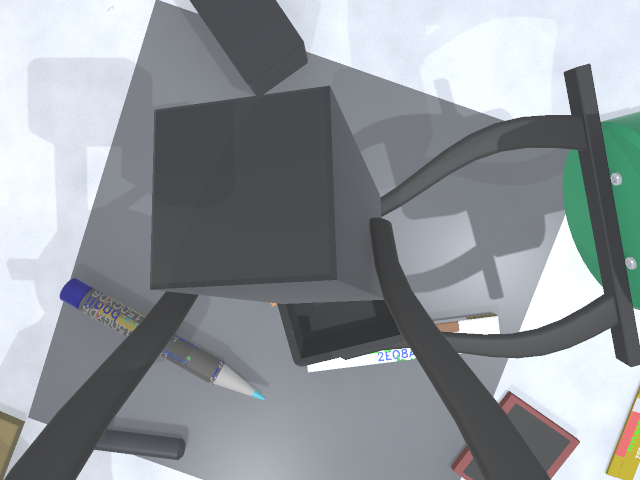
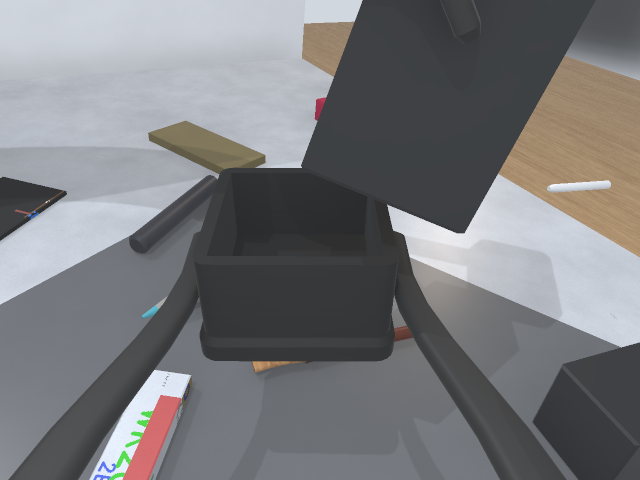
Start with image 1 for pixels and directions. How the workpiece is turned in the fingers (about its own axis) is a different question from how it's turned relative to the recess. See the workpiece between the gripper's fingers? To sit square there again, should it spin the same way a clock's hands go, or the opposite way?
It should spin the same way as a clock's hands, by 2°.
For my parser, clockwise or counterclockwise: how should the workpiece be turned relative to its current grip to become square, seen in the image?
clockwise
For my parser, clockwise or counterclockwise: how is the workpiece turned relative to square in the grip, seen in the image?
counterclockwise
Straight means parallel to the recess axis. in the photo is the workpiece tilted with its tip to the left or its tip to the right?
right
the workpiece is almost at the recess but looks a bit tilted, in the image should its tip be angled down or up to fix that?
its tip should be angled up.
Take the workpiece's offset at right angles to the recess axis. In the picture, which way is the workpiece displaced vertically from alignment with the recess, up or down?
Up
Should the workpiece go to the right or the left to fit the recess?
It should go to the right.
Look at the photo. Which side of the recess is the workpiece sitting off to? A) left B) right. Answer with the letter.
A
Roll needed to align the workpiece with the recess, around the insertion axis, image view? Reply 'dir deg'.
ccw 11
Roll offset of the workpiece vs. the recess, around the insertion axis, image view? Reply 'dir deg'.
cw 11
